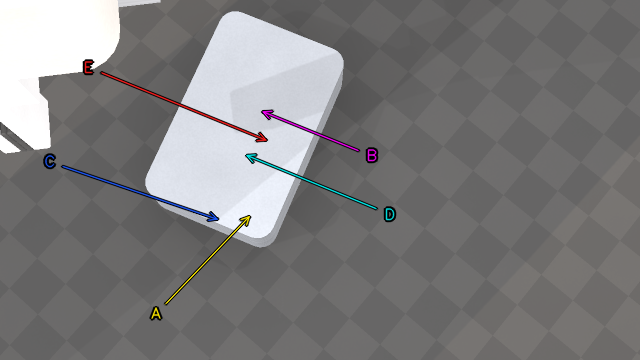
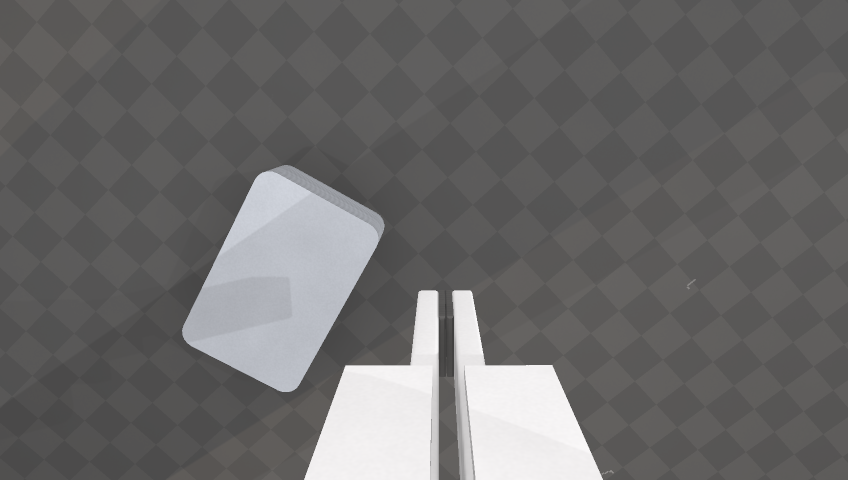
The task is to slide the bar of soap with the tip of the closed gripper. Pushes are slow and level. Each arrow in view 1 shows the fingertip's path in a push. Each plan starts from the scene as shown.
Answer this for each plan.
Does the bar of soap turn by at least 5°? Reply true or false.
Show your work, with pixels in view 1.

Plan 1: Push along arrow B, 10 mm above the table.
Center of mass: (248, 129)
Path: (358, 150) to (263, 111)
Looking along the push, its line passes 9 mm right of the center of mass.
Pushing on the right turns it counterclockwise.
Answer: true

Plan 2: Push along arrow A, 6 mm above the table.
Center of mass: (248, 129)
Path: (165, 303) to (249, 216)
Looking along the push, its line passes 23 mm right of the center of mass.
Pushing on the right turns it counterclockwise.
Answer: true
